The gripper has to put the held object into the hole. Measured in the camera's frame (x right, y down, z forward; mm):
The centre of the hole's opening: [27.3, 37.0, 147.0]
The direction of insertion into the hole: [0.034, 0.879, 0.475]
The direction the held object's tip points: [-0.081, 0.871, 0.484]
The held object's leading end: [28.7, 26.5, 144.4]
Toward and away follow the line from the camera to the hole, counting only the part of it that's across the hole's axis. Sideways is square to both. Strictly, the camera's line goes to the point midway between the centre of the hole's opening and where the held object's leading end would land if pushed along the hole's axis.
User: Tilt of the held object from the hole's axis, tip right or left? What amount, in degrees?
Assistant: 7° left
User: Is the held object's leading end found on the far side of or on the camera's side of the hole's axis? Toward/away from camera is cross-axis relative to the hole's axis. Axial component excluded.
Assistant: Far side
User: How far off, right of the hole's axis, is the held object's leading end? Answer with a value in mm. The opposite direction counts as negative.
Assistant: 1.2
